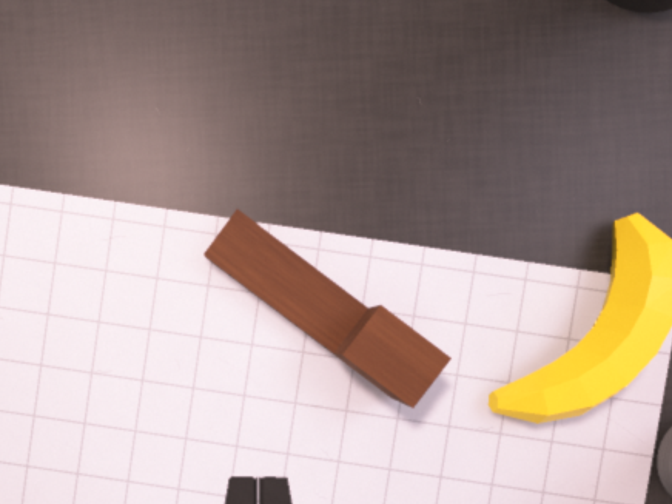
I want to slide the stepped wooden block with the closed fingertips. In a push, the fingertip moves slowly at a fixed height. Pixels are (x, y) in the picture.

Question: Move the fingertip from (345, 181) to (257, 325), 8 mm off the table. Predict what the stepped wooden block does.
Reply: It slides, and turns counterclockwise by about 45° (seen from above).
